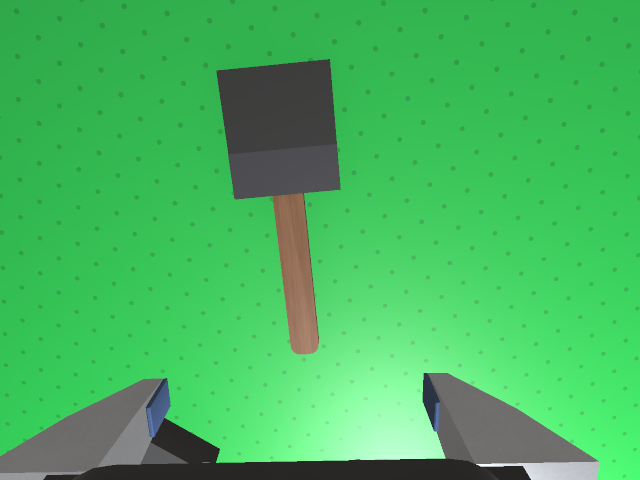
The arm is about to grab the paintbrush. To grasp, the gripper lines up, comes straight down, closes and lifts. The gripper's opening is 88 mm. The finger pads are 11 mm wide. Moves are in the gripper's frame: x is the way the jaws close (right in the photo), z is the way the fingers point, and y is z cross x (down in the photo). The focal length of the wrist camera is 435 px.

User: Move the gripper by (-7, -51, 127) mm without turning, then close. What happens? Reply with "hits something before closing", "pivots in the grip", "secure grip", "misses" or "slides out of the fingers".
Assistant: secure grip

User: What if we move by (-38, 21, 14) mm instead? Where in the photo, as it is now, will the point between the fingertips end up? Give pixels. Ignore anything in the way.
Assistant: (202, 418)

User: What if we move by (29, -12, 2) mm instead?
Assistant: (379, 352)
